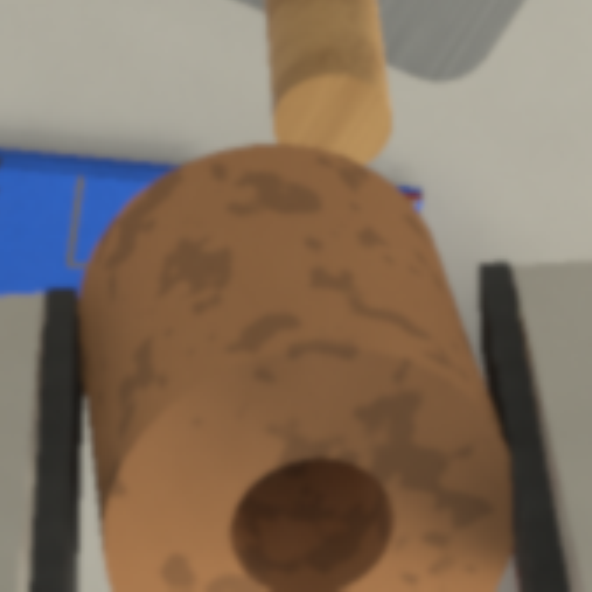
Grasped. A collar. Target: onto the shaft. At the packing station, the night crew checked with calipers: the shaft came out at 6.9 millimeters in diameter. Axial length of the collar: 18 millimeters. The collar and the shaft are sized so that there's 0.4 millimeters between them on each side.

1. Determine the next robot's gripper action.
Tilt the collar's back end 6° left and 6° to the far side, pivoting on its leading end. Move the collar 4.7 mm right and 1.5 mm to the near side. Then push it straight on.
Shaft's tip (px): [333, 124]
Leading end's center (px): [261, 303]
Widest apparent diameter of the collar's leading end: 369 px
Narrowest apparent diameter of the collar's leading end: 313 px
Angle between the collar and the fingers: 8°
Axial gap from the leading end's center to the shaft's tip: 13.0 mm
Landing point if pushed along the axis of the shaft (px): [252, 151]
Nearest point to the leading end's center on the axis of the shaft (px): [348, 275]
